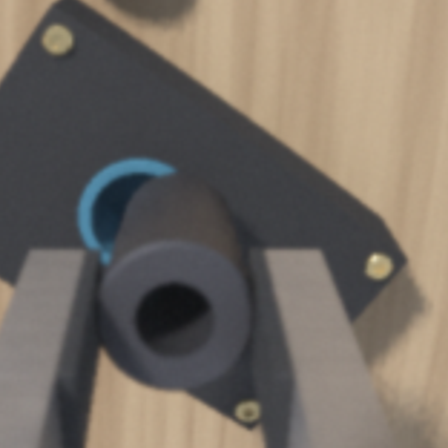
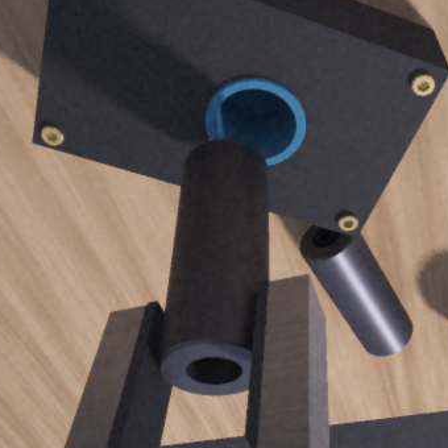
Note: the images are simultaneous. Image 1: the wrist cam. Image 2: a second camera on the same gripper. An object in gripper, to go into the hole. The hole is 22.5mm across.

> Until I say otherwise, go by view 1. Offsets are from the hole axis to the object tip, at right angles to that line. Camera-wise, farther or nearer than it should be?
Nearer

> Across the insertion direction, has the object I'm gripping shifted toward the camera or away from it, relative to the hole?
It has shifted toward the camera.

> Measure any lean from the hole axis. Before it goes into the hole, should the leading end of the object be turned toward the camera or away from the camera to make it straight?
toward

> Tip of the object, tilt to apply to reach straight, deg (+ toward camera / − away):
9°

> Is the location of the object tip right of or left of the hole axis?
right
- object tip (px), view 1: (178, 225)
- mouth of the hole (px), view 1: (139, 219)
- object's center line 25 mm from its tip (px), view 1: (176, 257)
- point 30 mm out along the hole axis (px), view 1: (133, 278)
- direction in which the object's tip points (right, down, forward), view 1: [0.01, -0.27, 0.96]
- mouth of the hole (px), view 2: (255, 125)
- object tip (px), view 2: (226, 171)
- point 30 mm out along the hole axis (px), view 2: (246, 191)
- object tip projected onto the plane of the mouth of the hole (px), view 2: (231, 144)
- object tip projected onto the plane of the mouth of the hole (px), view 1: (177, 203)
